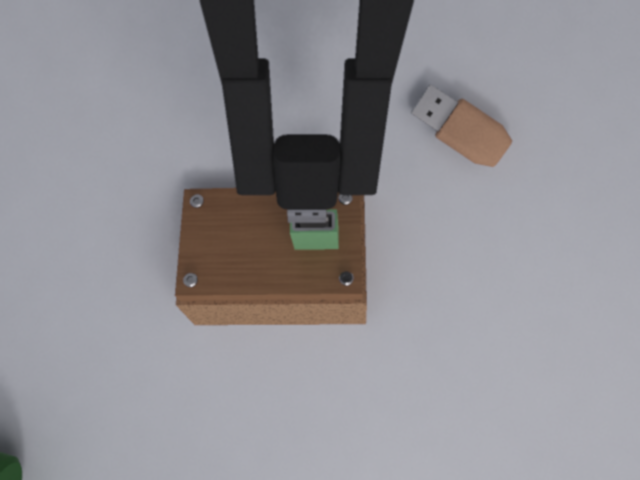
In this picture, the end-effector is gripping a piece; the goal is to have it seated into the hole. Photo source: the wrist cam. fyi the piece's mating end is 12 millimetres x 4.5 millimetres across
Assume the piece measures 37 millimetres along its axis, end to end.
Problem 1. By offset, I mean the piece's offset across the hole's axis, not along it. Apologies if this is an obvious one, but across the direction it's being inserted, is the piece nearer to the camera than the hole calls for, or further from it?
nearer

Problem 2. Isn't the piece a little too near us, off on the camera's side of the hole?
Yes

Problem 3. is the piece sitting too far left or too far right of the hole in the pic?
too far left

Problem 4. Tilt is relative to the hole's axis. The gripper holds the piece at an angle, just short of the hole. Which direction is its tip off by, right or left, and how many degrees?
Left, 5.5 degrees

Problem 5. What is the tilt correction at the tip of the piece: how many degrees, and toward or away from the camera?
5.7° away from the camera
